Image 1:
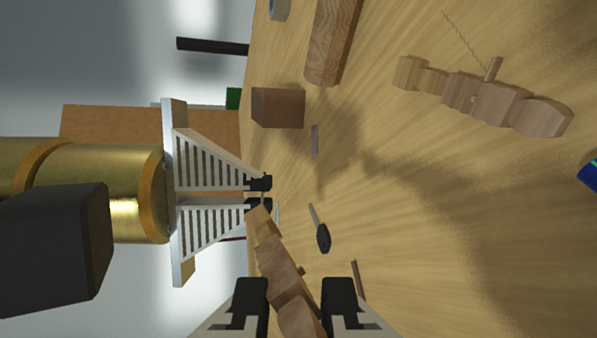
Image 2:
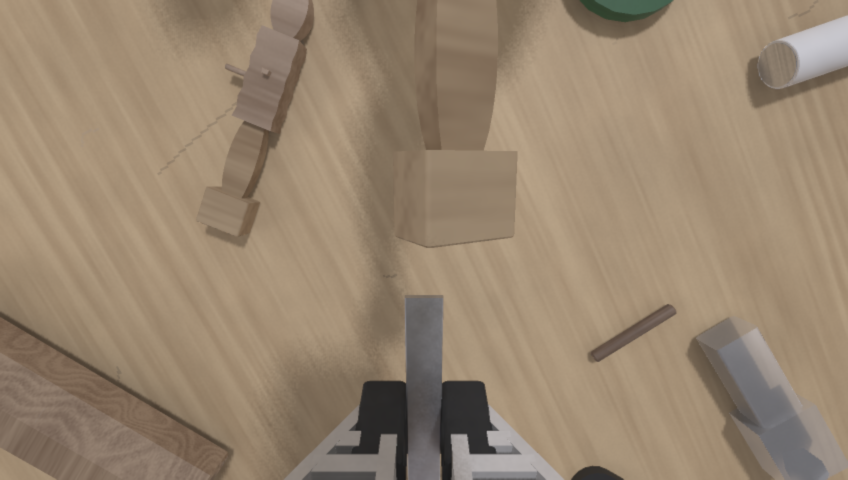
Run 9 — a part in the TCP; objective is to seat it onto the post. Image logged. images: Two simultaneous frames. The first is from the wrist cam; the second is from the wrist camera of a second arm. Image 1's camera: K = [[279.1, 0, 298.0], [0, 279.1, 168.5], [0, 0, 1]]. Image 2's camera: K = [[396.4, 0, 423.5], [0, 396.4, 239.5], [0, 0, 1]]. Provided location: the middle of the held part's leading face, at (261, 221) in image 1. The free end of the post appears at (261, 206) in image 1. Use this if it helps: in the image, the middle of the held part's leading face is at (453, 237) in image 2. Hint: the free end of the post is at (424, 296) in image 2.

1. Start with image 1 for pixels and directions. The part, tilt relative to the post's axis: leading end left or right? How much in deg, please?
9 degrees left
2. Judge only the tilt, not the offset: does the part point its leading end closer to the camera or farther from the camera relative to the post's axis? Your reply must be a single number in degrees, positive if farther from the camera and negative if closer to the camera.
1
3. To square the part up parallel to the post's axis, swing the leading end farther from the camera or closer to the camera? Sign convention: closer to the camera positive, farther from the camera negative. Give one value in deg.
1
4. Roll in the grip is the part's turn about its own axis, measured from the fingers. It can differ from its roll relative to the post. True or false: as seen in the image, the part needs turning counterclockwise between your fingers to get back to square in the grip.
False
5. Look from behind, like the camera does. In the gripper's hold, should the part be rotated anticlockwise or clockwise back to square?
It should be rotated clockwise by 30 degrees.
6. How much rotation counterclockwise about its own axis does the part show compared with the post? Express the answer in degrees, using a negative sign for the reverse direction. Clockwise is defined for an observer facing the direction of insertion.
30
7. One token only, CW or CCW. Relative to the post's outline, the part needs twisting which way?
CW
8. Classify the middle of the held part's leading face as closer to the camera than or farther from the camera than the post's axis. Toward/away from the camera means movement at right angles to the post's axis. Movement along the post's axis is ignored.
Farther
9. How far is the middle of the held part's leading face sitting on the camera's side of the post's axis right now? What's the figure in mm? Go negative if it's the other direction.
-4.2
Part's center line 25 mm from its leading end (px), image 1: (269, 243)
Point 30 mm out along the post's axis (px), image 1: (259, 228)
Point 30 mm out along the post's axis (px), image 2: (424, 77)
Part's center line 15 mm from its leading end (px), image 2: (455, 126)
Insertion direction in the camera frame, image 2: [0.00, 0.94, 0.34]
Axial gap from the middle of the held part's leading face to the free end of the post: 9.3 mm
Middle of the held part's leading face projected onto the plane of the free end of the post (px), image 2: (452, 296)
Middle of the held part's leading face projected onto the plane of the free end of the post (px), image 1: (261, 215)
